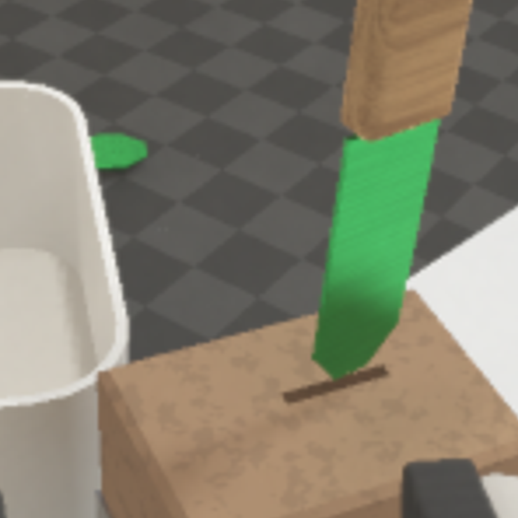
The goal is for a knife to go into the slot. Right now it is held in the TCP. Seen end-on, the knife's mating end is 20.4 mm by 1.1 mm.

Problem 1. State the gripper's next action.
Roll the knife 12° clockwise, as seen from its tail end. Shift the knife 2.3 mm left and 1.7 mm to the far side. Then slide it straight in.
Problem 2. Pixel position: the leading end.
(350, 371)
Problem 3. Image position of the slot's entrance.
(336, 384)
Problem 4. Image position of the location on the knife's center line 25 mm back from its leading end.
(368, 270)
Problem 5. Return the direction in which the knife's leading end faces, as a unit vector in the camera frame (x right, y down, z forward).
[-0.06, 0.71, 0.70]
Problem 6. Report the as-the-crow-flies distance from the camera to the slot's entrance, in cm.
25.5 cm
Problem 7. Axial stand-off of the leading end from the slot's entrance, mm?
5.4 mm
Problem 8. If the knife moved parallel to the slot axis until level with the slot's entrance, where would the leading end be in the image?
(347, 391)
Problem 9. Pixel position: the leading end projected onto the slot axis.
(338, 364)
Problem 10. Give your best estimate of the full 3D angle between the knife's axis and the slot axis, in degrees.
2°
